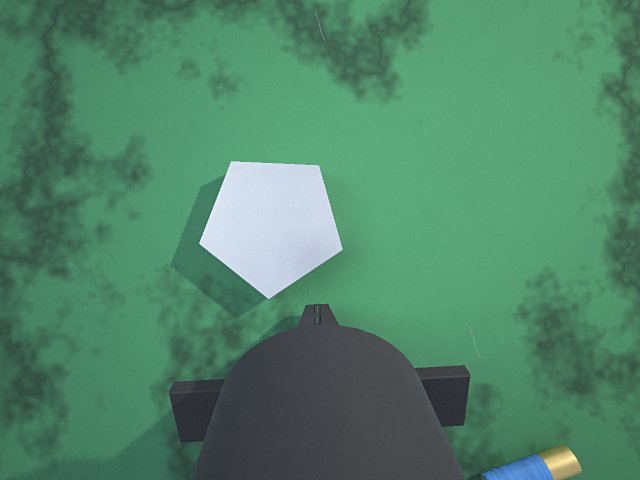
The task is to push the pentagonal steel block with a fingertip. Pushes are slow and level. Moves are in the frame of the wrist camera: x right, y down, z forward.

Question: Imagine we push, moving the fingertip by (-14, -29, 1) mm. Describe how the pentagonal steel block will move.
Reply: It slides along with almost no turn.

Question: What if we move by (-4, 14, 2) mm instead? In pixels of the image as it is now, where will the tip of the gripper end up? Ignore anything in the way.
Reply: (310, 334)
